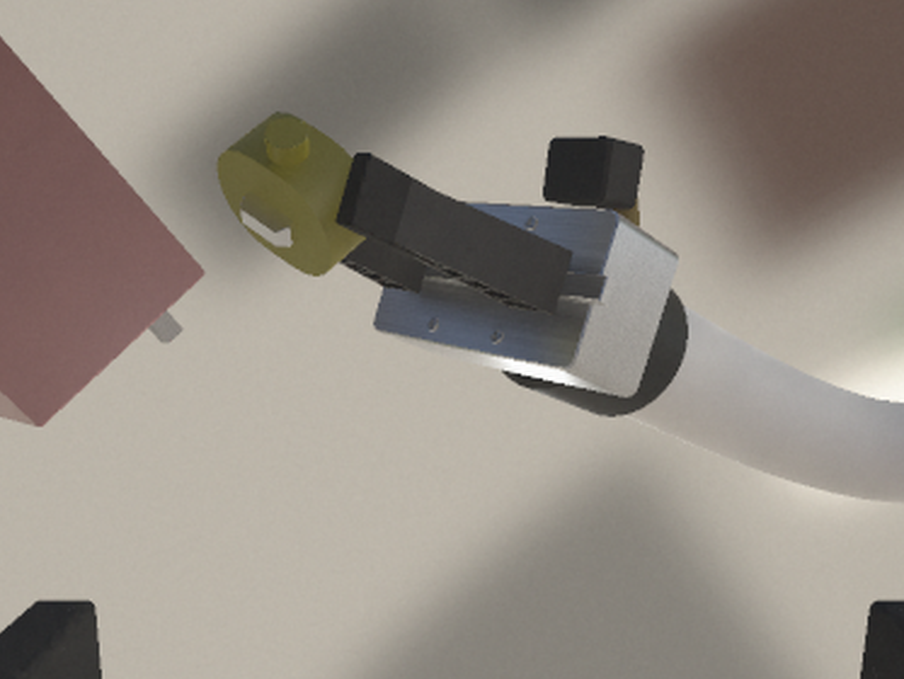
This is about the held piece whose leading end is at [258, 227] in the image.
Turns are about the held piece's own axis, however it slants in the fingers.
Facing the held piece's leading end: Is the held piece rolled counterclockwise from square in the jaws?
No
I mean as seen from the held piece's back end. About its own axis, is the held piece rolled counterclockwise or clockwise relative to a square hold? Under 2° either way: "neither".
Counterclockwise
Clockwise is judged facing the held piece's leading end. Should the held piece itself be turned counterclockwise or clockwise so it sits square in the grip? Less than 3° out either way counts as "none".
Counterclockwise
